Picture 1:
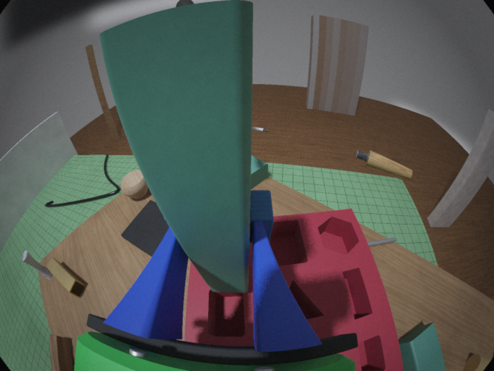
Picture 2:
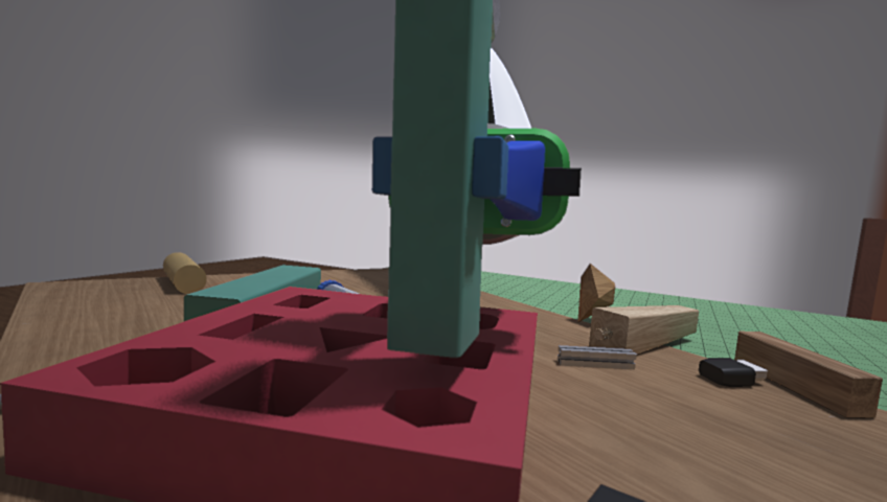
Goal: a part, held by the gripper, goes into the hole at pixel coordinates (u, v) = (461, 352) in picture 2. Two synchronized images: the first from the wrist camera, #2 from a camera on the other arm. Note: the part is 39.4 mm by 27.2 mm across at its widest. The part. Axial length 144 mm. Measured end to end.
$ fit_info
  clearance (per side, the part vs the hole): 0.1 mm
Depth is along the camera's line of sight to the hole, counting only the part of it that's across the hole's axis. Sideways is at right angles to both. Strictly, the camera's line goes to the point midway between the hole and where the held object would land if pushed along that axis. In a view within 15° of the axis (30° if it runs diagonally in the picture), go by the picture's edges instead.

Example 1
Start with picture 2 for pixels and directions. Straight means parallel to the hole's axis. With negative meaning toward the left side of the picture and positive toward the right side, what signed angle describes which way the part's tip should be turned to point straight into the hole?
-2°

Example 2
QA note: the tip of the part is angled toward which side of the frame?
Right

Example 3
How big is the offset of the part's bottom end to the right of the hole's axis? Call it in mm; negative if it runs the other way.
-10.9

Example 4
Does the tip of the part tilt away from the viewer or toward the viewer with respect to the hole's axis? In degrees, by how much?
2° toward

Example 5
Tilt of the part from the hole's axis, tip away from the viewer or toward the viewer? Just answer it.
Toward

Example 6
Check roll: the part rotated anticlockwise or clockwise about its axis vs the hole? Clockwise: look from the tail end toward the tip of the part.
Clockwise

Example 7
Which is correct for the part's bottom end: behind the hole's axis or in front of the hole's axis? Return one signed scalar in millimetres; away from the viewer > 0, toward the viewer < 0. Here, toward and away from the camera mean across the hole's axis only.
-31.4

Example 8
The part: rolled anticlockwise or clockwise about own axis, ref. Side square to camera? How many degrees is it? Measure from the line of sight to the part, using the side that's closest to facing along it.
15° clockwise
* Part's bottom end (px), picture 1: (230, 268)
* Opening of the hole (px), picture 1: (225, 312)
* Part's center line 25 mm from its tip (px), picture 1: (227, 255)
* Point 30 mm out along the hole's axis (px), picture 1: (219, 305)
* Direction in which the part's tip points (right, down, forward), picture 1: [0.00, 0.71, 0.71]
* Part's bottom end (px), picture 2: (436, 340)
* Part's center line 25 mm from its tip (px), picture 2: (438, 276)
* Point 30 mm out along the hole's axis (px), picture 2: (466, 286)
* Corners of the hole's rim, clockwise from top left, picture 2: (441, 337), (496, 343), (486, 370), (421, 362)
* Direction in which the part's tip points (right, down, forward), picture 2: [-0.04, 0.99, 0.09]
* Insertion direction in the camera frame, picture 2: [-0.06, 0.99, 0.13]
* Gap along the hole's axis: 13.9 mm
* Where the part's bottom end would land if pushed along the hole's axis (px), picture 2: (433, 375)
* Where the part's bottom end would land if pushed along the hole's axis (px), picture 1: (232, 274)

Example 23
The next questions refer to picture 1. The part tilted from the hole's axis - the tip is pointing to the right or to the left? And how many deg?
1° left

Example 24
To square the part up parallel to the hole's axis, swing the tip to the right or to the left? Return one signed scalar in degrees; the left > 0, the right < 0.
-1
